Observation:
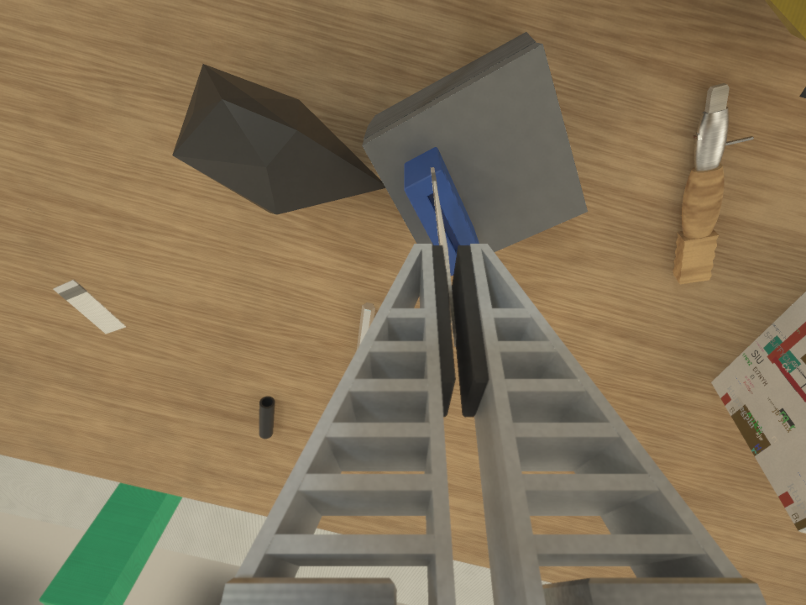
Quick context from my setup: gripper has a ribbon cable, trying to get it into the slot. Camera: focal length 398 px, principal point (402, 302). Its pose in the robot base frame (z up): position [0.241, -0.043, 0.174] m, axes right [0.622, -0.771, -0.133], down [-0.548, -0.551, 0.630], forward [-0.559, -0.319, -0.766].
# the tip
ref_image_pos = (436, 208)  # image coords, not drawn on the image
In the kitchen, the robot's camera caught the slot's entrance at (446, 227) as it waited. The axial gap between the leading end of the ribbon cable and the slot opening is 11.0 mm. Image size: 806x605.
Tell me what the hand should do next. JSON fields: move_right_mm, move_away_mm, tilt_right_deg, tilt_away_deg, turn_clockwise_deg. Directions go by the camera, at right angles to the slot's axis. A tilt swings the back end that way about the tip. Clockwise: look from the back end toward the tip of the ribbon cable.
{"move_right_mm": 1.8, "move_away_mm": 11.3, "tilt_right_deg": 0, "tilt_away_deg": 0, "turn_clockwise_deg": -19}

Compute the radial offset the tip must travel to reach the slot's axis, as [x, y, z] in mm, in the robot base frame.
[-5.4, -10.0, 0.2]

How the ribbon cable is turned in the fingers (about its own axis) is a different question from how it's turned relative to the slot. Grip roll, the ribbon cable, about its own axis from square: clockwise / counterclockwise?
Counterclockwise

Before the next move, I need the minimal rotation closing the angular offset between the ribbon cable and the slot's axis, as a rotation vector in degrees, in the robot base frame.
[0, 1, 0]

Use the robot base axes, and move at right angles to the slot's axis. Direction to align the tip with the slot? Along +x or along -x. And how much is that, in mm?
5.4 mm -x

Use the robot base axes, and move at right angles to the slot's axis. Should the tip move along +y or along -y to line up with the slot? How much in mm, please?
10.0 mm -y
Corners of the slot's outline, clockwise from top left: (427, 196), (434, 193), (464, 256), (458, 258)
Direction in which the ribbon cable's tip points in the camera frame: [0.01, -0.59, 0.81]
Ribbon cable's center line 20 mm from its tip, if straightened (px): (442, 243)
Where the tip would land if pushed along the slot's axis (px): (434, 193)
